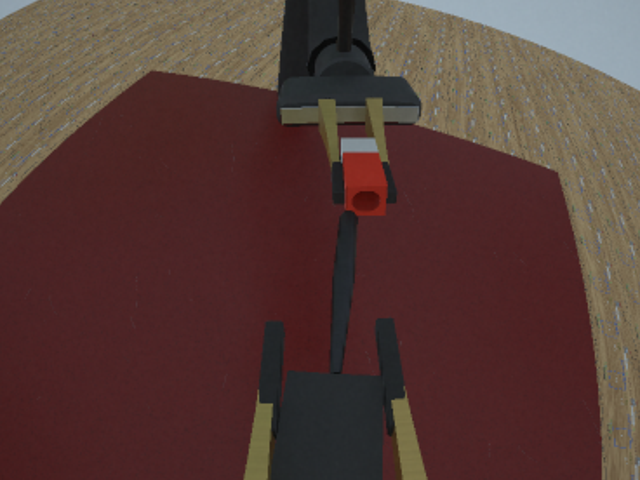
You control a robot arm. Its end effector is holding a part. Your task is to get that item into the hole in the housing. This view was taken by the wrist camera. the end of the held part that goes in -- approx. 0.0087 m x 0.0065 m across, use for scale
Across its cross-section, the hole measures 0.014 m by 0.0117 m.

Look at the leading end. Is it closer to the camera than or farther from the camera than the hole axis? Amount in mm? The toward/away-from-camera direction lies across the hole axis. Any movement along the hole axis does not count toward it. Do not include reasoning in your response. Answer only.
0 mm

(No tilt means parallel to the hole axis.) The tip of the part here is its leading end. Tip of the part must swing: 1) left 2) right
1

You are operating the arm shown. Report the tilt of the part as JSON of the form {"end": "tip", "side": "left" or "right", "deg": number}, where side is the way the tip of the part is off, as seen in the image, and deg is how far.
{"end": "tip", "side": "right", "deg": 6}

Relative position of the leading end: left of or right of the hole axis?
Left

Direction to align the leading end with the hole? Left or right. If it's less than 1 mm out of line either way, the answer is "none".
Right
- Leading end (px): (349, 213)
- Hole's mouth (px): (366, 201)
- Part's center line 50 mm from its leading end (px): (342, 290)
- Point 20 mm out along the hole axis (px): (370, 225)
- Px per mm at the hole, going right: 2.1
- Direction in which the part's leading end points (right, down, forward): [0.07, -0.64, 0.77]
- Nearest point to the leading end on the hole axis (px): (367, 210)
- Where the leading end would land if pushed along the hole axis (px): (348, 204)
